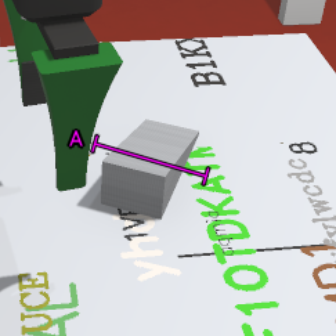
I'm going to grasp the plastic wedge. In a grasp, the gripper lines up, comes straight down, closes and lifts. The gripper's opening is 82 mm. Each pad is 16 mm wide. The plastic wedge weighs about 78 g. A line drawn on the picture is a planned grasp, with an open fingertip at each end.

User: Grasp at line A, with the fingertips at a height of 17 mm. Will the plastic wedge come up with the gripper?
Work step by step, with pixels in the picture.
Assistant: Open fingertips: (94, 143) and (205, 176)
Way in: clear.
The fingers overlap it by 10 mm from their tips.
Width at the pads: 42 mm
Once gripped, the pads press on it about 5° from head-on.
Weight: about 78 g
Center of mass: (148, 165), 1 mm horizontally from the middle of where it's gripped
The pads can hold that.
Answer: Yes
